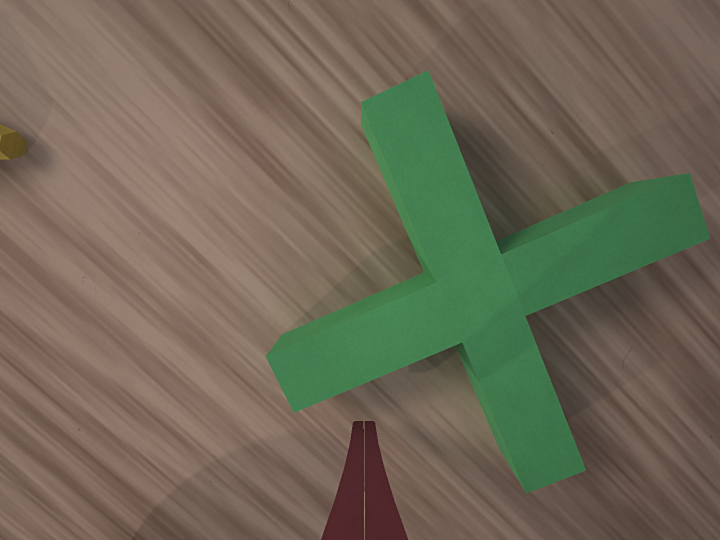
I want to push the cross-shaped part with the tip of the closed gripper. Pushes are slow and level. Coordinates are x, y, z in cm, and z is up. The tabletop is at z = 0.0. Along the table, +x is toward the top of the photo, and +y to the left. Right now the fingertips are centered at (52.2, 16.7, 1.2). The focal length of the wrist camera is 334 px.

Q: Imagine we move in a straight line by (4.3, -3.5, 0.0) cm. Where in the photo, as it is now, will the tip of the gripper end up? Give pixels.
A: (470, 305)

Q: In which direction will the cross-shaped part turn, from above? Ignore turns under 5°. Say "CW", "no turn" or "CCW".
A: no turn

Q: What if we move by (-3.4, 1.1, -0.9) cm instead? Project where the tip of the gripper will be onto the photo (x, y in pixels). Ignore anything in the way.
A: (335, 492)
